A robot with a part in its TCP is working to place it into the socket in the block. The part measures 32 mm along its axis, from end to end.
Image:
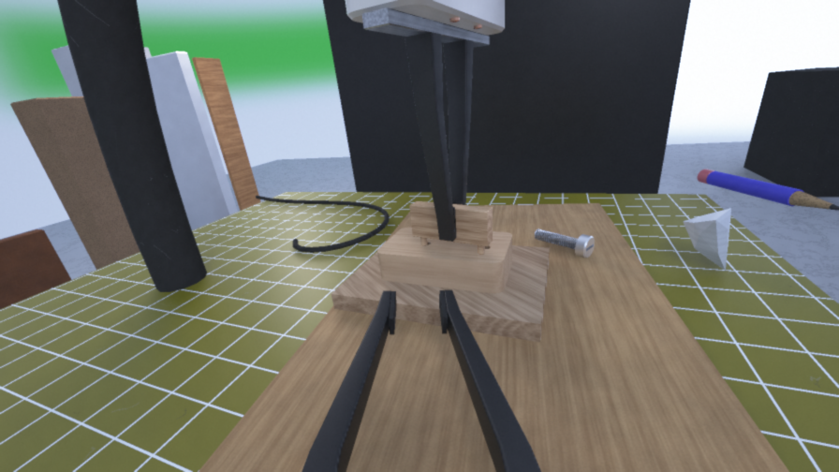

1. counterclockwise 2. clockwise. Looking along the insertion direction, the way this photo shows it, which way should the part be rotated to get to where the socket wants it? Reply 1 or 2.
1
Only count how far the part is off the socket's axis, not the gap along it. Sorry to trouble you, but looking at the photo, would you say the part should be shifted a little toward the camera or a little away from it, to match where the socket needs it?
away
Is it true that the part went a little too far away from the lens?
No
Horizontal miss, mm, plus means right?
-3 mm
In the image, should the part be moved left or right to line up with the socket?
Right
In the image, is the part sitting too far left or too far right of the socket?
Left
